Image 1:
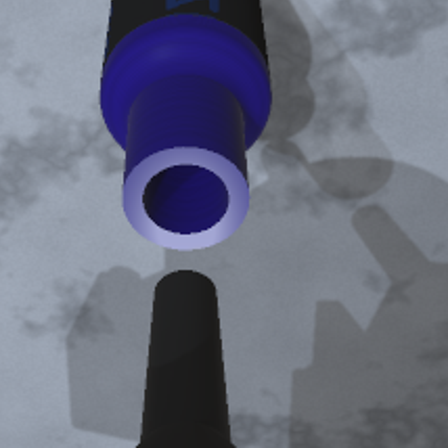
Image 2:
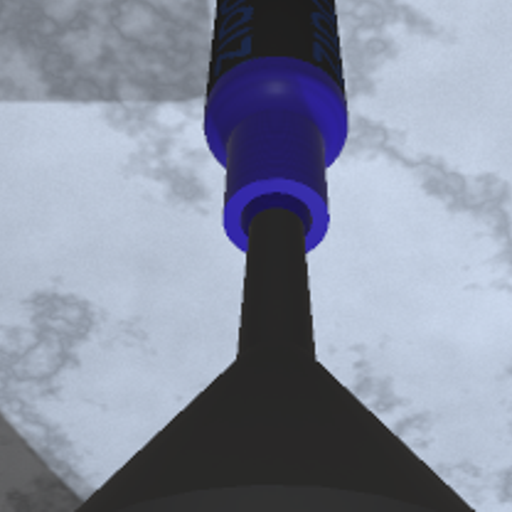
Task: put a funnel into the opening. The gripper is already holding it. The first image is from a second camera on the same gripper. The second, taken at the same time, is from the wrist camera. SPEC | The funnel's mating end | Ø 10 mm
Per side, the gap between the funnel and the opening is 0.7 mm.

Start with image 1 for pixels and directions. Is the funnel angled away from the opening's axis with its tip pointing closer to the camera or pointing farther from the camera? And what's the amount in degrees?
0 degrees
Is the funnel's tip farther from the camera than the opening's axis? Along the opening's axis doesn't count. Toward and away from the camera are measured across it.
yes
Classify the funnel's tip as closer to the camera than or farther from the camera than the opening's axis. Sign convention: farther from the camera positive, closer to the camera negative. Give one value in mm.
+7.3
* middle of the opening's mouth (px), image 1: (185, 199)
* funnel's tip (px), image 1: (185, 294)
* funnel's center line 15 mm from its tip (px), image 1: (185, 389)
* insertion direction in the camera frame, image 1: [0.00, -0.42, 0.91]
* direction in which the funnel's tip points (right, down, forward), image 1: [0.00, -0.42, 0.91]
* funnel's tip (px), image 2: (276, 229)
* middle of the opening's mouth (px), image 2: (276, 220)
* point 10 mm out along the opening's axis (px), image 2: (276, 268)
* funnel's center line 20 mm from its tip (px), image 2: (276, 343)
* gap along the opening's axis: 9.6 mm
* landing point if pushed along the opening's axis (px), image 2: (276, 184)
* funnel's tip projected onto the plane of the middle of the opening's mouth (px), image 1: (185, 243)
